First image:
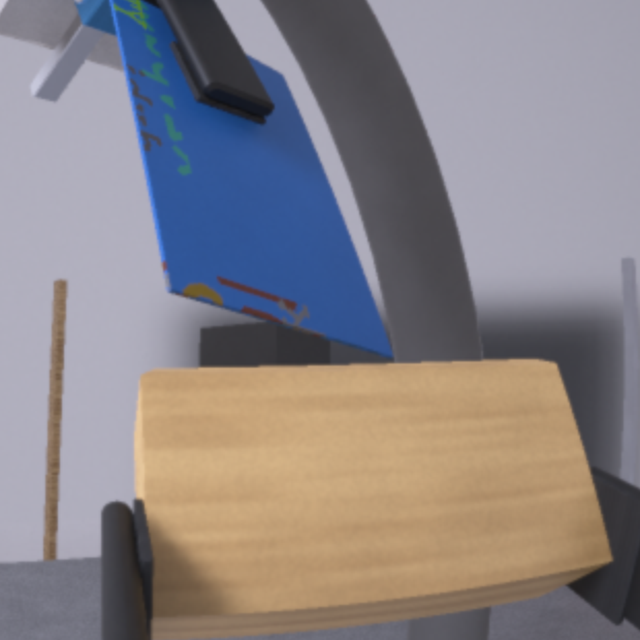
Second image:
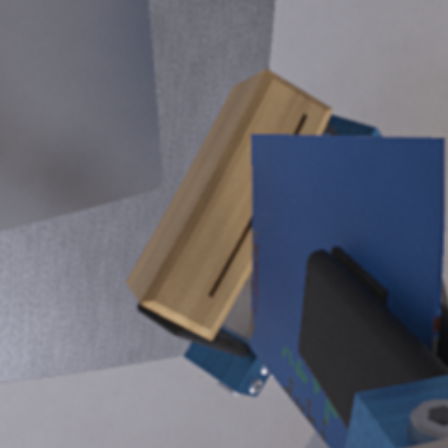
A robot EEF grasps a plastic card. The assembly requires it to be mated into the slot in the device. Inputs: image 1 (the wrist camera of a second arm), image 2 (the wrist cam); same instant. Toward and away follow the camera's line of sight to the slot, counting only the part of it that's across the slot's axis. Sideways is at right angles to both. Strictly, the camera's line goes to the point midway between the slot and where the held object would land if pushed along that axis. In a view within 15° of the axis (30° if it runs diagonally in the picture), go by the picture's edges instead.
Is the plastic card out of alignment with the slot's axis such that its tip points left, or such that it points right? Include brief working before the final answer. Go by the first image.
Tip at [298, 329]
50 mm back along its center line: [235, 127]
If it were straight, that would be at [255, 129]
The difference has a component of 18.2 px left
At about 4.72 px/mm, that's 18.2 / 4.72 = 3.9 mm
Its tail end leans asin(3.9 / 50) = 4° that way, so its tip points right
Final answer: Right

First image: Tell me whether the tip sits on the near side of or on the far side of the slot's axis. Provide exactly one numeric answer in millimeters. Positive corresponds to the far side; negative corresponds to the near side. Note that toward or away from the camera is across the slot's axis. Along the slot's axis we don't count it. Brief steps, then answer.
The first image: tip at [298, 329], slot at [366, 379]
The second image: tip at [253, 243], slot at [260, 204]
Let g be the gap along the axis, d the offset away from the first image's camera, and s the offset to the right in the first image
s ≈ -9.5 mm
In the first image it looks 10.6 mm out along the axis: 0.9 g - 0.44 d - 0.02 s = 10.6
In the second image it looks 9.6 mm across the axis (down is positive): -0.69 d - 0.72 s = 9.6
Solving: g = 9.6 mm, d = -4.0 mm
Final answer: -4.0

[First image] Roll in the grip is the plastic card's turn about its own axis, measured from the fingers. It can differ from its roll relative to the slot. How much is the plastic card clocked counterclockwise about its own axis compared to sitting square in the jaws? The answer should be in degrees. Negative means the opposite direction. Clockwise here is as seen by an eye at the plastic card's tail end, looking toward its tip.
0

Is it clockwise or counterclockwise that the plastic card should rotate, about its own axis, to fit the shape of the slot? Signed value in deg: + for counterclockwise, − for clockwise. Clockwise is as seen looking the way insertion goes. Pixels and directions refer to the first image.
-31

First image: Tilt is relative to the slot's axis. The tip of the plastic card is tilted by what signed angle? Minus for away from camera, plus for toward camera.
-2°

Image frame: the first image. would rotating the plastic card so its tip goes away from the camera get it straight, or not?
no
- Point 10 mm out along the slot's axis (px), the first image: [354, 328]
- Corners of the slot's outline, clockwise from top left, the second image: [302, 115], [306, 118], [214, 295], [209, 292]
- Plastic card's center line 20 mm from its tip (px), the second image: [277, 259]
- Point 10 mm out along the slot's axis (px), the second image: [272, 206]
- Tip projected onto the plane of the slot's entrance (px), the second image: [242, 239]
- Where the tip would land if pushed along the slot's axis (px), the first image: [307, 380]

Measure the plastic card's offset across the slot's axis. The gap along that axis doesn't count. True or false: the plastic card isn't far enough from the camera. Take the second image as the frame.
True

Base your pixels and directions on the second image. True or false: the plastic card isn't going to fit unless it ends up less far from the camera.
False
